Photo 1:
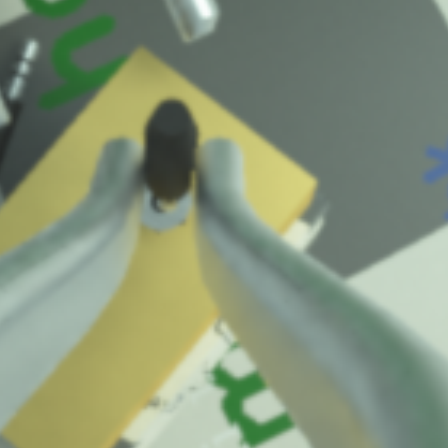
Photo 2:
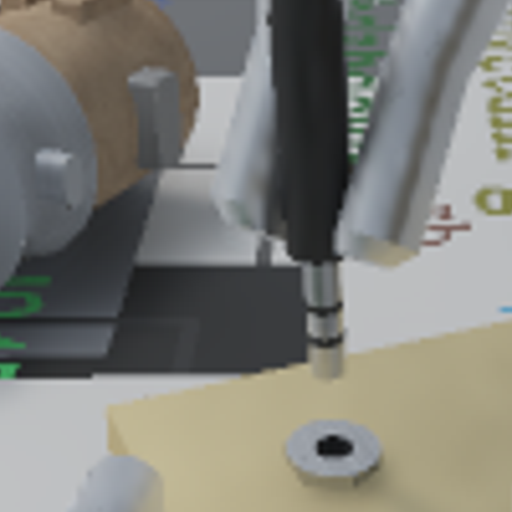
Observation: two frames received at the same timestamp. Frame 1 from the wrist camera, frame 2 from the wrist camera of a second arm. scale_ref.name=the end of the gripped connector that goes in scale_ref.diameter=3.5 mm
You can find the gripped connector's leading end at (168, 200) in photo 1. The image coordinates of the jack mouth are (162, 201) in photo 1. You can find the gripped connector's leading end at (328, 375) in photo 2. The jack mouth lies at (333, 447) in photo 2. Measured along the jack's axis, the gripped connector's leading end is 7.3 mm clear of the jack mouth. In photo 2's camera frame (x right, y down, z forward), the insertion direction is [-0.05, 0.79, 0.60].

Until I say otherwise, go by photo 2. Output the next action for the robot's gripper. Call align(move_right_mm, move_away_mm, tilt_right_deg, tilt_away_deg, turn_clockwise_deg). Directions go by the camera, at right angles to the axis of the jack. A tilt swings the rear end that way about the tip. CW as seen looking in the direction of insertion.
align(0.6, -2.1, 4, -2, 0)

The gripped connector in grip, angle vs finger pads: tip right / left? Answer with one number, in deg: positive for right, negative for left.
3
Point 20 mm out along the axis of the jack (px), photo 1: (151, 170)
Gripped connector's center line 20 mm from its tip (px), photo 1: (169, 168)
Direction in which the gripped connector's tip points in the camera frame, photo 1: [-0.06, 0.27, 0.96]
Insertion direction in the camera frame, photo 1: [0.03, 0.27, 0.96]
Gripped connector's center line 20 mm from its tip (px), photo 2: (316, 189)
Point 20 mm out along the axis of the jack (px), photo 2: (338, 274)
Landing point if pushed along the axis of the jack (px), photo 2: (327, 435)
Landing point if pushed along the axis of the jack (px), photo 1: (171, 210)
